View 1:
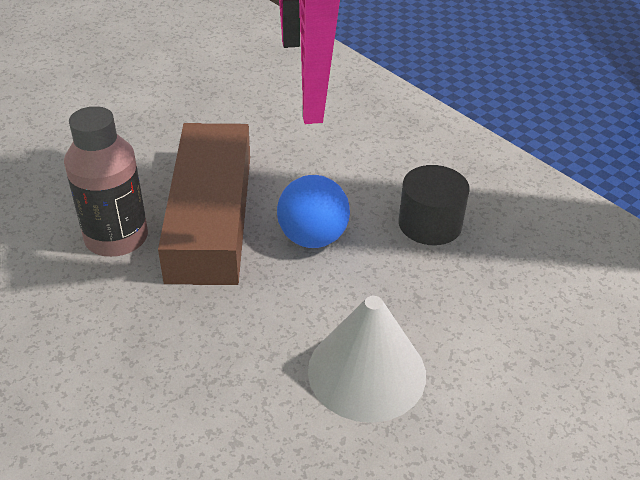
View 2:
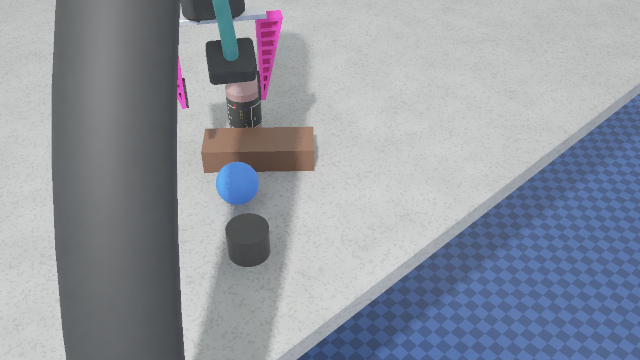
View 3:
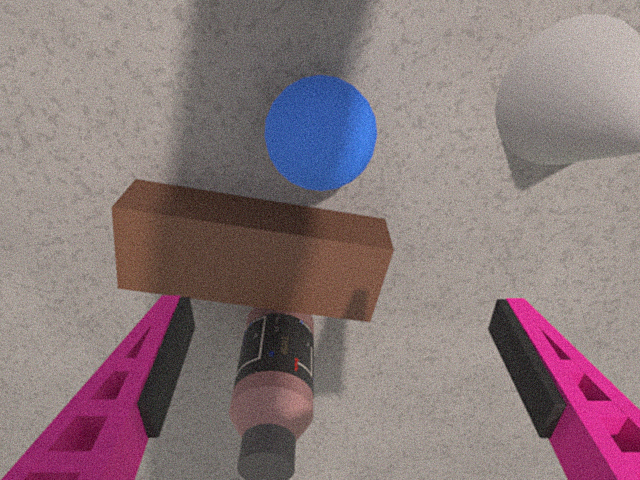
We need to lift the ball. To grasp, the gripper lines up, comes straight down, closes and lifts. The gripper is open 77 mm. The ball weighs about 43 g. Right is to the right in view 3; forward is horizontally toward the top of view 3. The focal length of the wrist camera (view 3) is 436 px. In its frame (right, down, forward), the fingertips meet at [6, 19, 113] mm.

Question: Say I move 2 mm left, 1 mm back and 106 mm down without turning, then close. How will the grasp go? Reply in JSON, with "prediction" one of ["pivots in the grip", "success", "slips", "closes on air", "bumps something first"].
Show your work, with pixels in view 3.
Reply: Open fingertips: [243, 161] and [408, 163]
Their height above the table: 31 mm
Way in: clear.
The fingers overlap it by 19 mm from their tips.
Width at the pads: 47 mm
Once gripped, the pads press on it about 15° from head-on.
Weight: about 43 g
Center of mass: [320, 134], 11 mm horizontally from the middle of where it's gripped
The pads can hold that.
Answer: {"prediction": "success"}
